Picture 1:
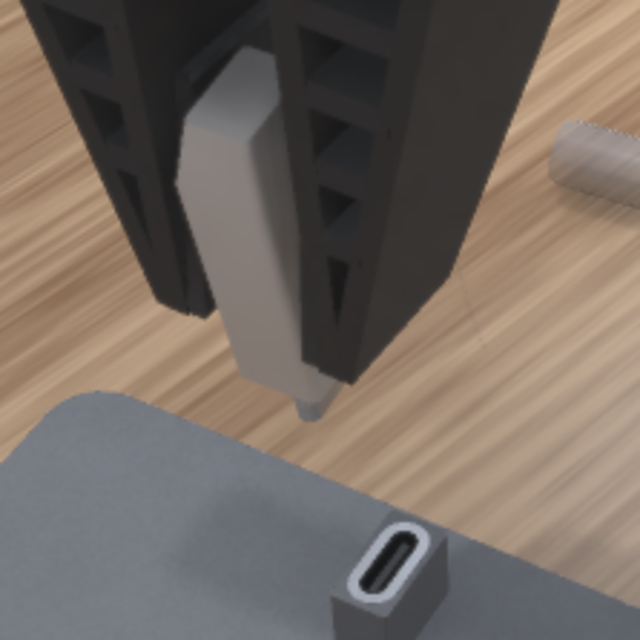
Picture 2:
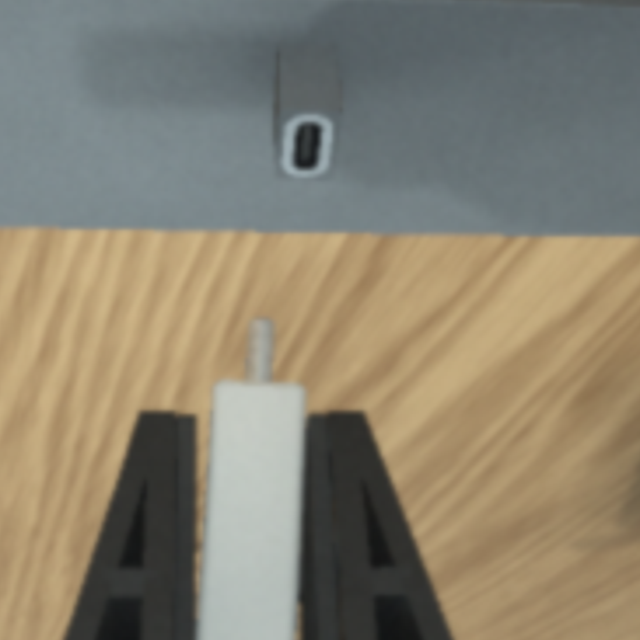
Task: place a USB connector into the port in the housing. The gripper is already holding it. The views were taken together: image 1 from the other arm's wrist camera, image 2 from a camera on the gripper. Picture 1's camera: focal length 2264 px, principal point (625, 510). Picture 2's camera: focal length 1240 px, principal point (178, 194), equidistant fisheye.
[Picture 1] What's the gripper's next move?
Swing the USB connector's back end 6 degrees right and 5 degrees to the far side, pivoting on its tip. Move the USB connector 4.3 mm right and 2.7 mm to the near side. Then slide it straight in.
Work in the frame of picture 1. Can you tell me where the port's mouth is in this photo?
(389, 562)
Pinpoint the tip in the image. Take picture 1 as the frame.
(328, 389)
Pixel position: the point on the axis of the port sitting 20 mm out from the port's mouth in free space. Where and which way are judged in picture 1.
(379, 425)
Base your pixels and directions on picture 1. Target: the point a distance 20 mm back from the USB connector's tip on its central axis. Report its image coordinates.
(287, 244)
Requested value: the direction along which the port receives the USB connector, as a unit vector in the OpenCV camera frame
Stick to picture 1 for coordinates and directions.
[-0.03, 0.64, 0.76]
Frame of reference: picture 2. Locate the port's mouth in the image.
(307, 146)
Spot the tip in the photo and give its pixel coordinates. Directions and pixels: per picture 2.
(260, 332)
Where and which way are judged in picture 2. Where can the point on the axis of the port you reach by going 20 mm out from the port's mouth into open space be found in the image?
(312, 310)
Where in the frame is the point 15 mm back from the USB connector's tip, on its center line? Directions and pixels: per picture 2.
(252, 483)
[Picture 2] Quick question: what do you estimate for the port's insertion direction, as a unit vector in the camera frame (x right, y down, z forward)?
[0.03, -0.82, 0.57]
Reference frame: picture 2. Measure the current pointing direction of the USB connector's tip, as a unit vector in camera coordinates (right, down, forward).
[0.07, -0.89, 0.46]
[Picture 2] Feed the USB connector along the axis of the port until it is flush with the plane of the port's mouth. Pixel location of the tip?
(259, 146)
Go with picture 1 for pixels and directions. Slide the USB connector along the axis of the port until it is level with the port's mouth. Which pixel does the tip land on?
(343, 545)
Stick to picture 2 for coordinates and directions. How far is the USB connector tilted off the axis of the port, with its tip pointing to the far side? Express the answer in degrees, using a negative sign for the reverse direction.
-8
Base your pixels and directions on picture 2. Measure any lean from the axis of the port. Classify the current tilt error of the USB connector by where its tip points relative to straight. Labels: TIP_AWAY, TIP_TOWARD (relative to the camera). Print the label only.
TIP_TOWARD
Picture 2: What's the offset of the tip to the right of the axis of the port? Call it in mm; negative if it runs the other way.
-5.0
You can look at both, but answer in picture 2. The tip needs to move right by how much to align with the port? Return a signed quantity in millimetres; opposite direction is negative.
+5.0
